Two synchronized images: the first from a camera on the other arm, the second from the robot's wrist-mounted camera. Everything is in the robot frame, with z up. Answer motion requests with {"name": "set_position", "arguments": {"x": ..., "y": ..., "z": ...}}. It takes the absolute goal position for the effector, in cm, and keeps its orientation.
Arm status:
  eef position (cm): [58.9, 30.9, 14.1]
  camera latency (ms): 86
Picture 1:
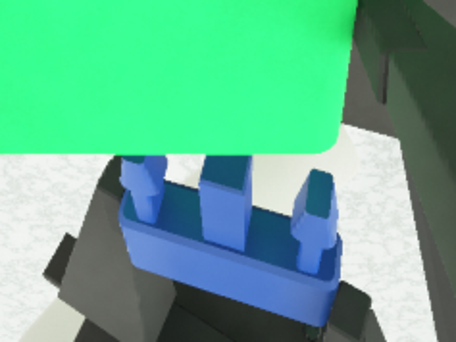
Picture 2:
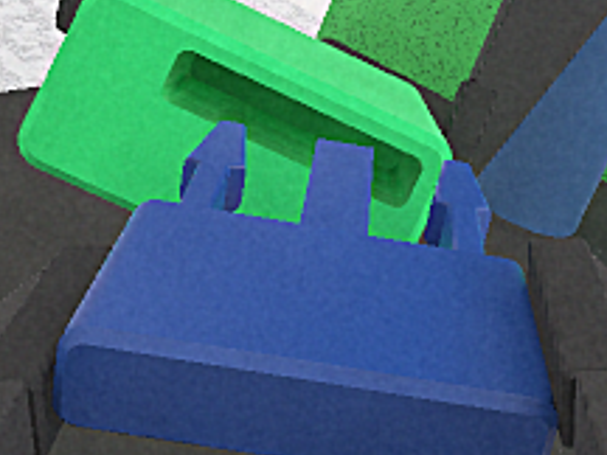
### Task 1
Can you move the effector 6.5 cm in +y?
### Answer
{"name": "set_position", "arguments": {"x": 58.9, "y": 37.4, "z": 14.1}}
